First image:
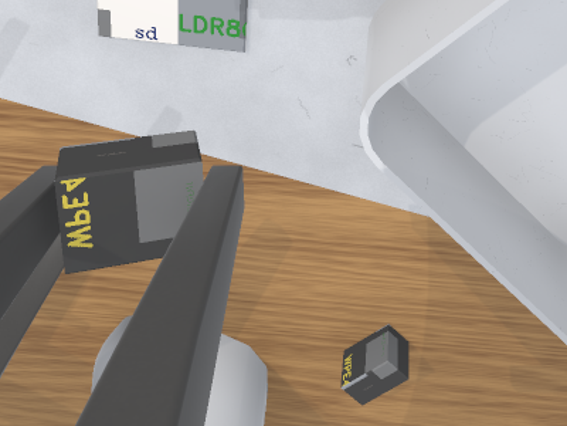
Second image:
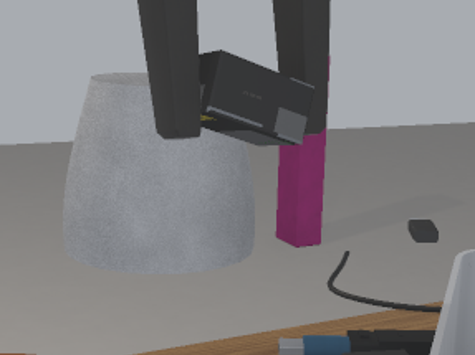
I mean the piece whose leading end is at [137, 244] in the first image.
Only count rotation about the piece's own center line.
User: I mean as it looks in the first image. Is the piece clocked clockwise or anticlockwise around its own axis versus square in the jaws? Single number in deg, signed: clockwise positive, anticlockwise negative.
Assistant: -17
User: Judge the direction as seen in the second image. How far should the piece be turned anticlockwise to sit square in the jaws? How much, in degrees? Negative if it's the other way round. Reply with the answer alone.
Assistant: 17
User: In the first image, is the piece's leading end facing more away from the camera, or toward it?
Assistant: away
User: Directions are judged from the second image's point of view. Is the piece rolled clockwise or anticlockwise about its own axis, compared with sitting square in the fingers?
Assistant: clockwise
